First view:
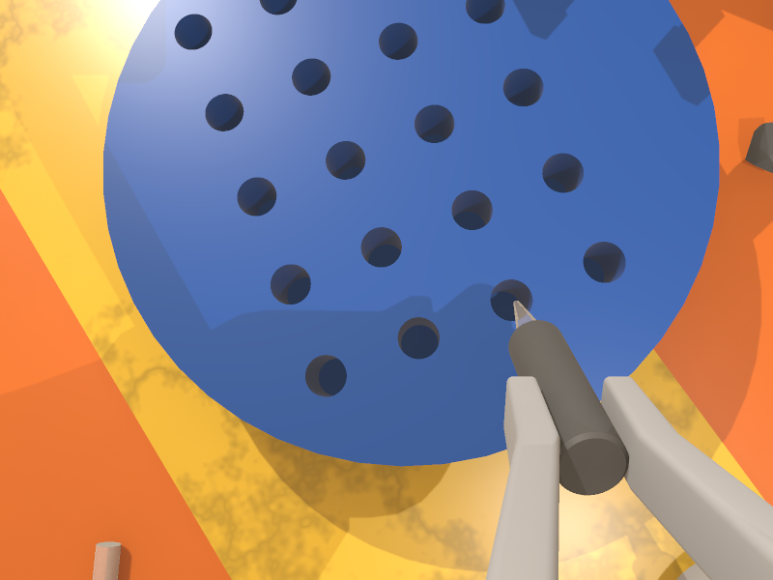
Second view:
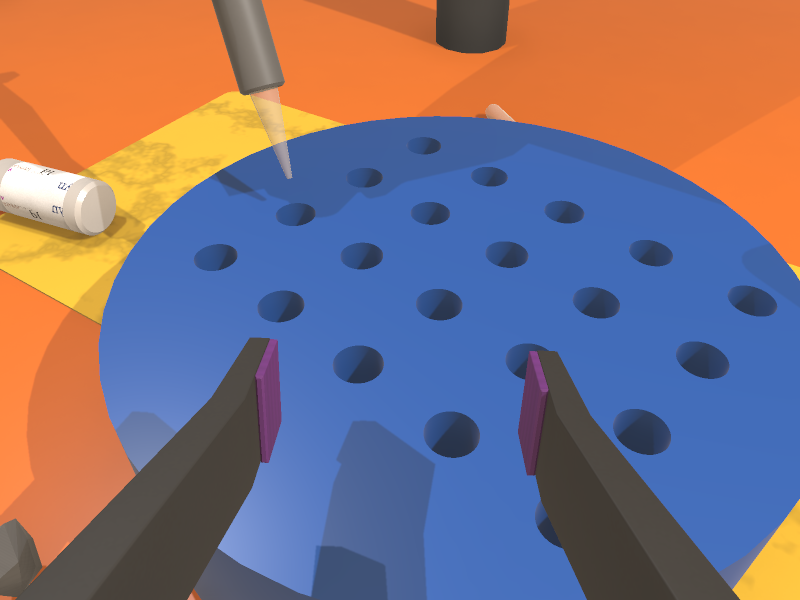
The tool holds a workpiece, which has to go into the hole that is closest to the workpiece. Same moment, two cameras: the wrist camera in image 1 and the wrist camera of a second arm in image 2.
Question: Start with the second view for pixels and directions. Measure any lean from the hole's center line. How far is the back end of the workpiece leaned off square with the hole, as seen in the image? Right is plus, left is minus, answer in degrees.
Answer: -10°
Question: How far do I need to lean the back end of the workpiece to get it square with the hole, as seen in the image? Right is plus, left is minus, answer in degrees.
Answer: 10°
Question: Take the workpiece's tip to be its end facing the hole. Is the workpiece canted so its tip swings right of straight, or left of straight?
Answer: Right
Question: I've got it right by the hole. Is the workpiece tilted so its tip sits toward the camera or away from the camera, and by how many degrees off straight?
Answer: Tip toward the camera, 28°
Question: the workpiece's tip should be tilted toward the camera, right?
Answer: no
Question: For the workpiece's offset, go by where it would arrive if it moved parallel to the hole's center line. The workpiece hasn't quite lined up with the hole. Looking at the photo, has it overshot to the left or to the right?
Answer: It has overshot to the left.
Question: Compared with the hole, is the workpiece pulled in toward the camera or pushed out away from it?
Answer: Pushed out
